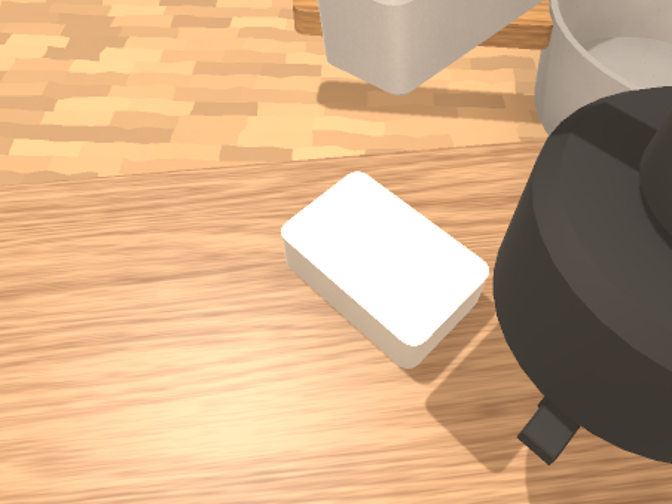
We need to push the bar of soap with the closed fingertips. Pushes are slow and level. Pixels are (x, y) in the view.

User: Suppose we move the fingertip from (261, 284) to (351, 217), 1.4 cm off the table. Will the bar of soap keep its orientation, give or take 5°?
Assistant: No.
